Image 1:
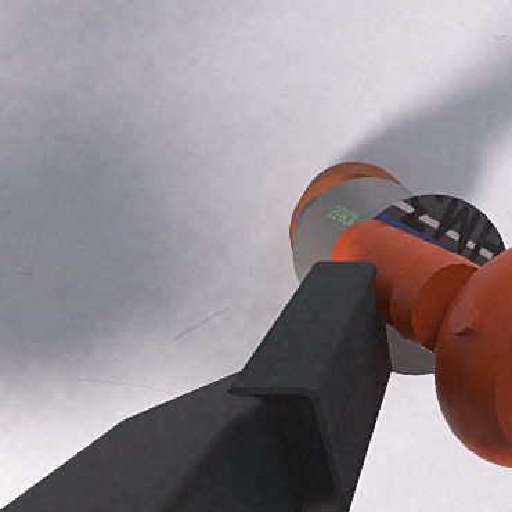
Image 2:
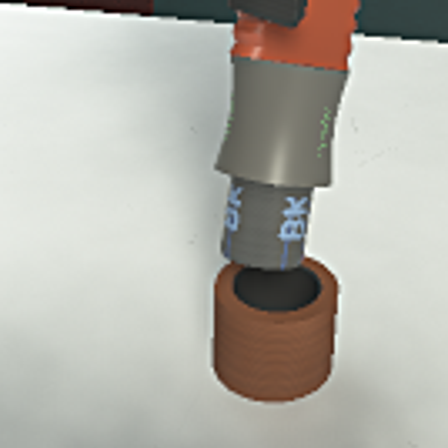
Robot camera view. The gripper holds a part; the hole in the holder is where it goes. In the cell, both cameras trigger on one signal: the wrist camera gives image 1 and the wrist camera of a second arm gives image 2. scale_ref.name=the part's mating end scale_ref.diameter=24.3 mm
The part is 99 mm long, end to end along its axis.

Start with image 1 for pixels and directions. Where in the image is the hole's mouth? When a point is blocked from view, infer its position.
(357, 238)
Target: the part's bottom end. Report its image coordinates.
(339, 234)
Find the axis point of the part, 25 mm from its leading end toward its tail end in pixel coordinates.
(371, 253)
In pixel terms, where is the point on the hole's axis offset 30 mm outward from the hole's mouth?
(355, 268)
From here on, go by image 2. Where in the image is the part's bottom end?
(260, 257)
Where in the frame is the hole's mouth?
(277, 284)
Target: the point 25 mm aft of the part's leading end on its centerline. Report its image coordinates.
(274, 173)
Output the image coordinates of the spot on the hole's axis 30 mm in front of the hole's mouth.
(281, 196)
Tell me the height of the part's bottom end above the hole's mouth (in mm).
11
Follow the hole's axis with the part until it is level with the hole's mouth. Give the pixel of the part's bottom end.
(259, 288)
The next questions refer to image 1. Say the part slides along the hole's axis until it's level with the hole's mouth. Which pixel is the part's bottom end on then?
(341, 226)
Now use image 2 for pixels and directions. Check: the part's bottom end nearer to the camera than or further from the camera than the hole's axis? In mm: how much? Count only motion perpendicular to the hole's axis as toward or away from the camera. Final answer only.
2 mm nearer
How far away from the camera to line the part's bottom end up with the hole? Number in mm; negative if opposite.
2
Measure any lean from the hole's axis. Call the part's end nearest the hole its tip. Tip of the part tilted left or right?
Left
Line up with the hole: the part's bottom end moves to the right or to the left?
right
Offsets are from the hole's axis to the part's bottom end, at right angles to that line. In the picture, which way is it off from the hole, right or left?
left
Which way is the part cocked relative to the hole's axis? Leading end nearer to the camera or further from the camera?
nearer
